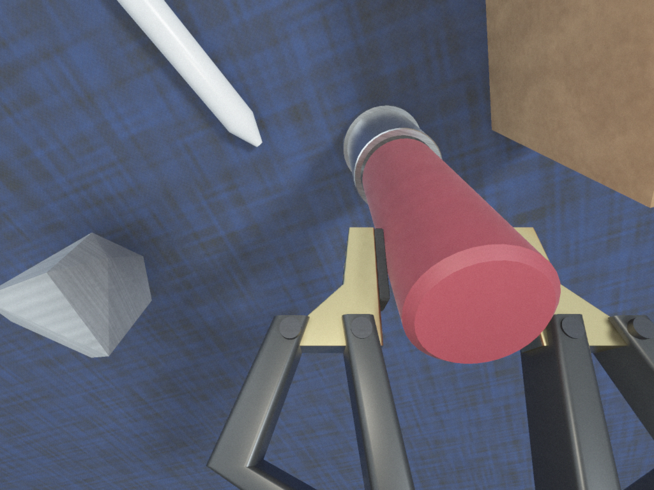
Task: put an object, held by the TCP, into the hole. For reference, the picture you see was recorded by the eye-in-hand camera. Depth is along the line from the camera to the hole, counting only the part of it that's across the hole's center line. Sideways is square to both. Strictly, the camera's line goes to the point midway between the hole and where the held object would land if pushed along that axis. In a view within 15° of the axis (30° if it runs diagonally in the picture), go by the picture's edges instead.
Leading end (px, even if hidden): x=399, y=175
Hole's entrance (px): x=398, y=173
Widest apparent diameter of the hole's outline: 79 px
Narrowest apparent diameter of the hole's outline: 70 px
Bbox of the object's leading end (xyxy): [367, 142, 432, 205]
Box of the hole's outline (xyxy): [360, 135, 436, 208]
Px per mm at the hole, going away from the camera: 2.3
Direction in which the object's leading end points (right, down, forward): [0.00, -0.51, 0.86]
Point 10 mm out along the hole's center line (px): x=403, y=182
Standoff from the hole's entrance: 1.8 mm
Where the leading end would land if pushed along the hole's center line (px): x=398, y=174
